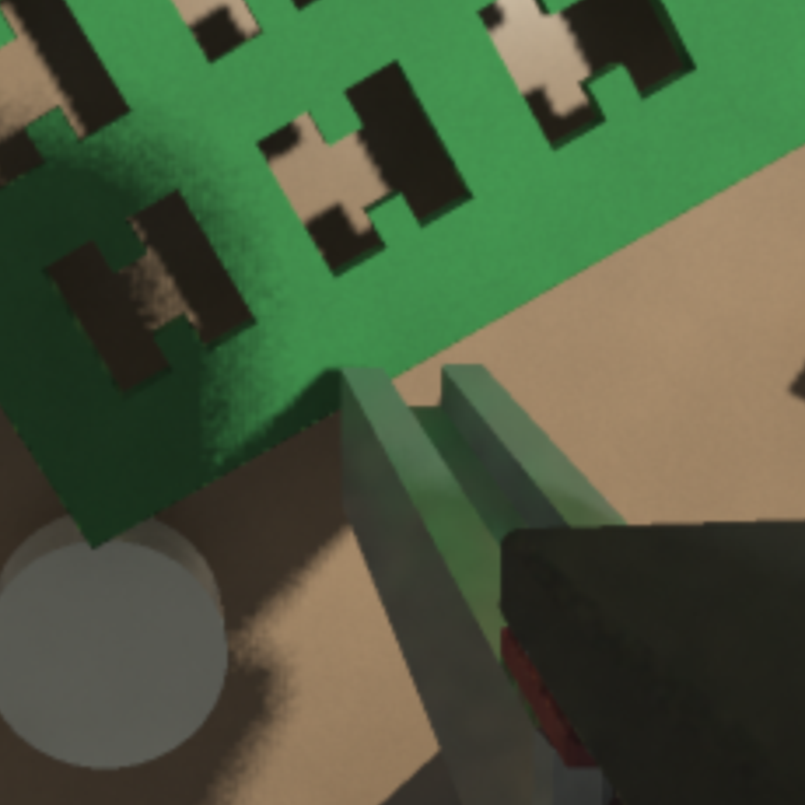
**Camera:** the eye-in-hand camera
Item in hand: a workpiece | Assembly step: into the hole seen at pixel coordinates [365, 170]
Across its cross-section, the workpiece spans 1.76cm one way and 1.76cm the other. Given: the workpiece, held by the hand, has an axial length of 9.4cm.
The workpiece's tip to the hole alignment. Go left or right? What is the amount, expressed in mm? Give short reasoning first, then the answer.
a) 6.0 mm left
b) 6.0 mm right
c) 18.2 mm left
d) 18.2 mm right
Leading end at [409, 431], hole at [365, 170]
Gap along the axis ≈ 3.7 mm
Pushed straight in, it lands at [404, 422]
Its miss has a component of 47.0 px right
Scale that way ≈ 7.88 px/mm
Offset = 47.0 / 7.88 = 6.0 mm
Answer: a
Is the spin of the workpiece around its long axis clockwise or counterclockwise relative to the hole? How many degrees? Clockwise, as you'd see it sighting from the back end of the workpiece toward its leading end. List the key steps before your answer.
Across its leading end, its midline runs from [347, 433] to [471, 429]
Matched to the hole, that would run from [355, 461] to [463, 400]
So it's rolled about 29° clockwise
Answer: 29 deg clockwise
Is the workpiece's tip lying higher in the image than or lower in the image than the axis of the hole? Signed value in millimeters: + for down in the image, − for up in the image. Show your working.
Leading end at [409, 431], hole at [365, 170]
Gap along the axis ≈ 3.7 mm
Pushed straight in, it lands at [404, 422]
Its miss has a component of 252.6 px down in the image
Scale that way ≈ 7.73 px/mm
Offset = 252.6 / 7.73 = 32.7 mm
Answer: 32.7
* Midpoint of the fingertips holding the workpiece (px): [655, 762]
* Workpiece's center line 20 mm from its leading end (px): [441, 483]
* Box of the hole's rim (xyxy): [263, 66, 466, 271]
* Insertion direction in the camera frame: [-0.01, -0.20, 0.98]
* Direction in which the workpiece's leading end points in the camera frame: [-0.01, -0.20, 0.98]
